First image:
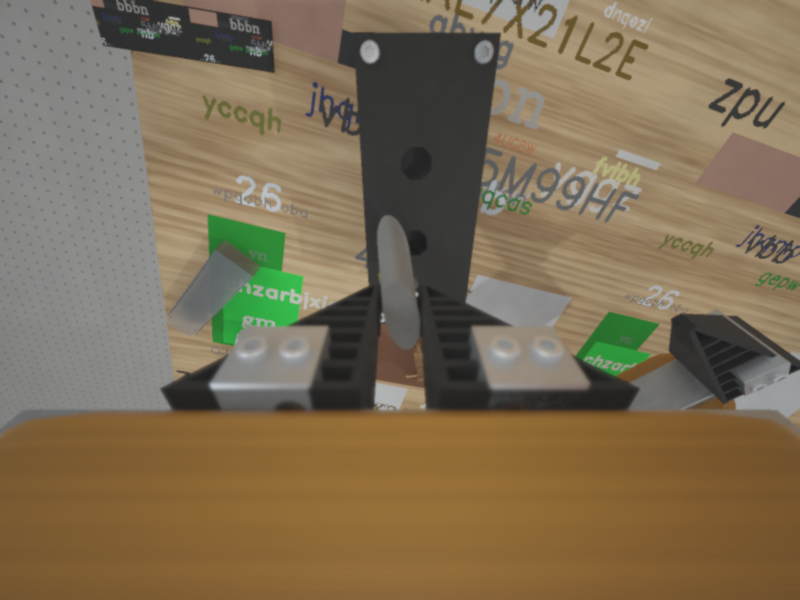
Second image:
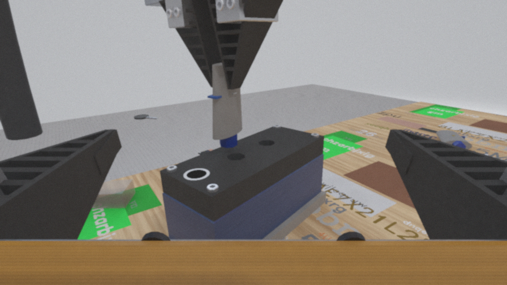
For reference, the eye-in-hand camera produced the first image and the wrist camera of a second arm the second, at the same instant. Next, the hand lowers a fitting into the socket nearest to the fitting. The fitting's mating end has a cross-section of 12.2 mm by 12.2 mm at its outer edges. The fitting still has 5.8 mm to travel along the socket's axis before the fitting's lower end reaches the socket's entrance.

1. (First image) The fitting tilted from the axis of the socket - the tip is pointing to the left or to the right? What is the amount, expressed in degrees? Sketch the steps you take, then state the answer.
Tip at [393, 242]
50 mm back along its center line: [400, 304]
If it were straight, that would be at [394, 304]
The difference has a component of 6.2 px to the right
At about 3.17 px/mm, that's 6.2 / 3.17 = 2.0 mm
Its rear end leans asin(2.0 / 50) = 2° that way, so its tip points to the left
=> left, 2 degrees
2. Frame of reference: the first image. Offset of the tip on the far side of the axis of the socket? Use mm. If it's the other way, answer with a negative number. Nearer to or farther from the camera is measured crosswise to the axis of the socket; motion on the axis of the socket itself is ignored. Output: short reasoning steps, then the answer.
The first image: tip at [393, 242], socket at [414, 243]
The second image: tip at [228, 144], socket at [235, 156]
Let g be the gap along the axis, d the offset away from the first image's camera, and s the offset to the right in the first image
s ≈ -9.7 mm
In the first image it looks -1.8 mm out along the axis: 0.39 g + 0.92 d + 0.07 s = -1.8
In the second image it looks 8.9 mm out along the axis: 0.92 g - 0.3 d - 0.26 s = 8.9
Solving: g = 5.7 mm, d = -3.7 mm
=> -3.7
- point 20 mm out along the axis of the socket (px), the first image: [417, 262]
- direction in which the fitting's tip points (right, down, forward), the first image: [-0.06, -0.54, 0.84]
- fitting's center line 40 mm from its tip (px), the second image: [226, 89]
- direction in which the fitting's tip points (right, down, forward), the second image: [-0.01, 0.93, 0.37]
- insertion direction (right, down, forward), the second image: [0.02, 0.94, 0.35]
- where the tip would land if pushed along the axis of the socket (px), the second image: [228, 152]
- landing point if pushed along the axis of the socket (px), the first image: [393, 238]
